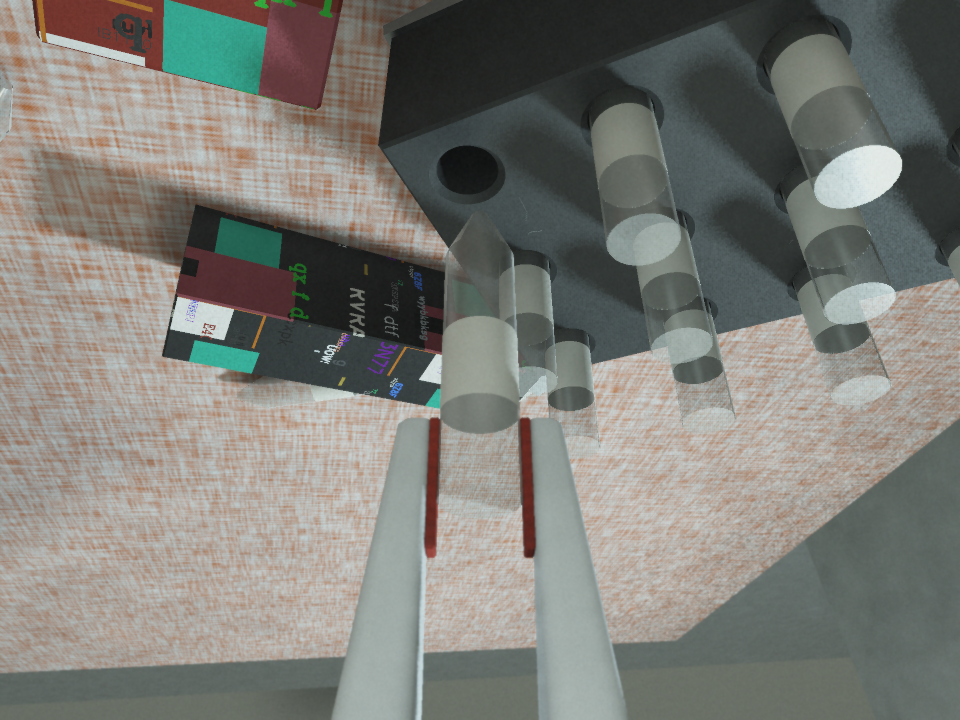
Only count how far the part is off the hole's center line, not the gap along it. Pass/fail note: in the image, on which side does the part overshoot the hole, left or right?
Right
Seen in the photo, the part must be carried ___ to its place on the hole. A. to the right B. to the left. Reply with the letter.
B
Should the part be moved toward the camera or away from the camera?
away from the camera
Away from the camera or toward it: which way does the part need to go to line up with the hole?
away
